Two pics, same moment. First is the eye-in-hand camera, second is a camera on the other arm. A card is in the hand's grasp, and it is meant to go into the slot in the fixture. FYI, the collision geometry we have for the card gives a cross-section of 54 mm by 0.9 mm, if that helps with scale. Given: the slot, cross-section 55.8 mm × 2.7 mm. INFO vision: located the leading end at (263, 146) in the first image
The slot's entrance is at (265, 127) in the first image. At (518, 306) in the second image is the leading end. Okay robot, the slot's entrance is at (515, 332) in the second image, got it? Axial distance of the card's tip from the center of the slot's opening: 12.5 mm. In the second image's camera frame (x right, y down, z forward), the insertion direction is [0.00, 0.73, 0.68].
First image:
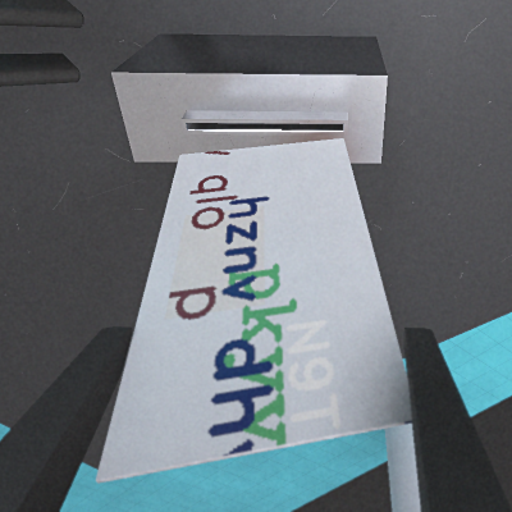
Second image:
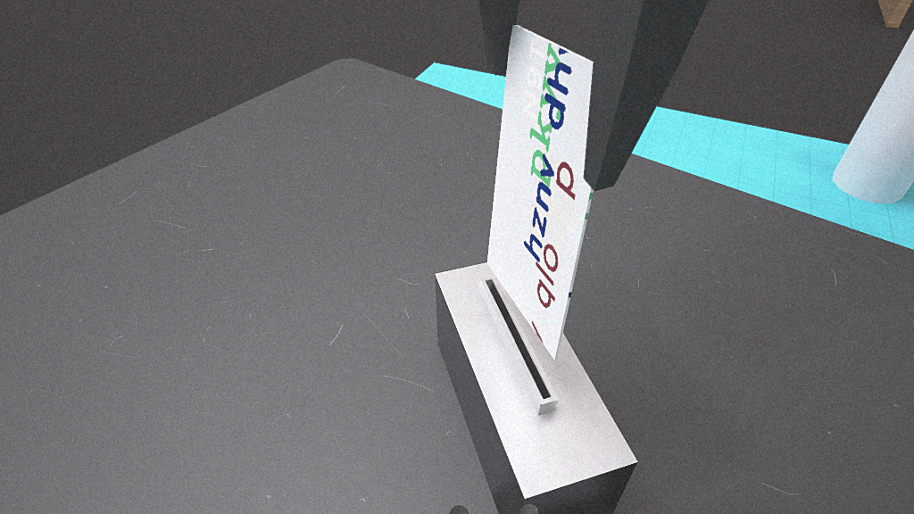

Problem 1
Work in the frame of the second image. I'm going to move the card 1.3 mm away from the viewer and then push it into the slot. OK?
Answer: No. That move goes the wrong way. Tilt the card's rear end 10° toward the viewer, pivoting on its leading end. Twist it 2° clockwise, as seen from its rear end. Move the card 1.3 mm toward the viewer. Then slide it straight in.
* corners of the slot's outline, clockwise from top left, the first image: (186, 123), (343, 124), (343, 131), (187, 129)
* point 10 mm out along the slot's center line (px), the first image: (261, 141)
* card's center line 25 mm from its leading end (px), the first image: (264, 199)
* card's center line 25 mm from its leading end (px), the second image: (527, 245)
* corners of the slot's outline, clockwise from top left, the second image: (485, 280), (491, 278), (551, 396), (543, 398)
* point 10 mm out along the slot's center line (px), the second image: (517, 314)
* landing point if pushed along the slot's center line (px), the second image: (515, 329)
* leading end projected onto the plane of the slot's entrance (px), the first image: (268, 128)
